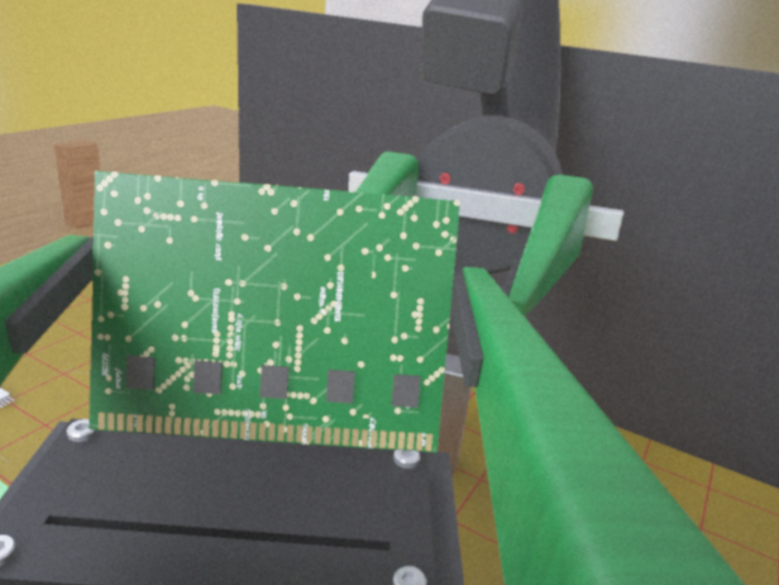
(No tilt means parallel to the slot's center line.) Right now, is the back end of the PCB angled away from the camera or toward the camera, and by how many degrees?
Away from the camera, 20 degrees
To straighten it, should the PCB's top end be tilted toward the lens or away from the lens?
Toward the lens, 20 degrees.
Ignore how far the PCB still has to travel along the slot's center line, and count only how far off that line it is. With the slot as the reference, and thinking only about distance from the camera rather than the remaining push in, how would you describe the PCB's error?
Further from the camera than the target
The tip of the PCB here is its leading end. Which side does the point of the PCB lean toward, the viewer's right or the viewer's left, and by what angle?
The viewer's left, 4°
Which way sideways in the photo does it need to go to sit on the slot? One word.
left
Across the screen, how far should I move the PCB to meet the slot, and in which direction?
10 mm to the left
